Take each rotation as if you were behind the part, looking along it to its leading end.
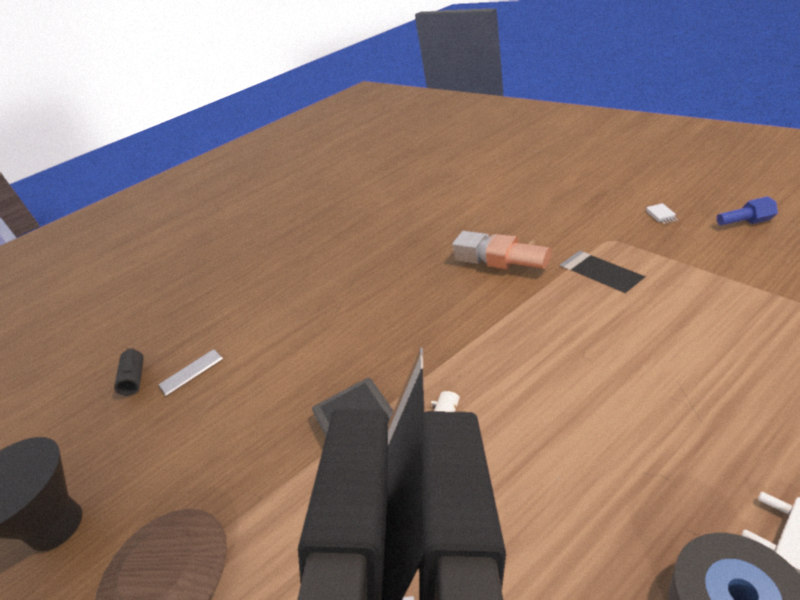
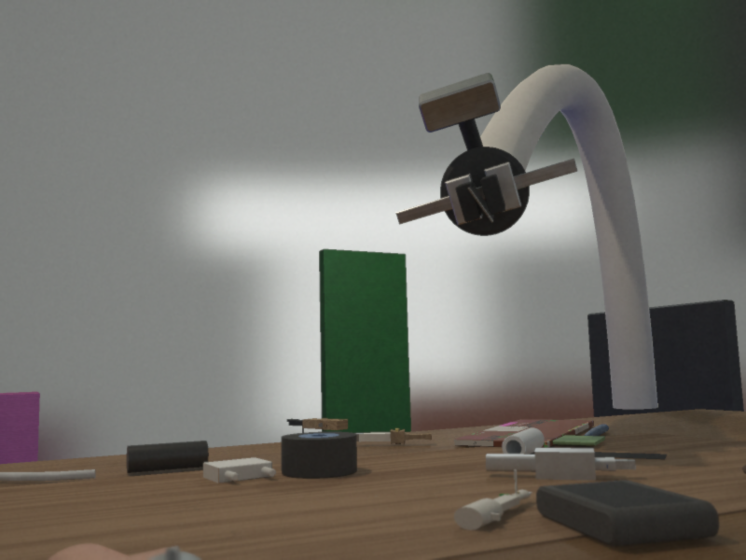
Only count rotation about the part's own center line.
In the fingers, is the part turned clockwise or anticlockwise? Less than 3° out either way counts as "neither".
clockwise

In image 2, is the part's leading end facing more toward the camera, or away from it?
toward
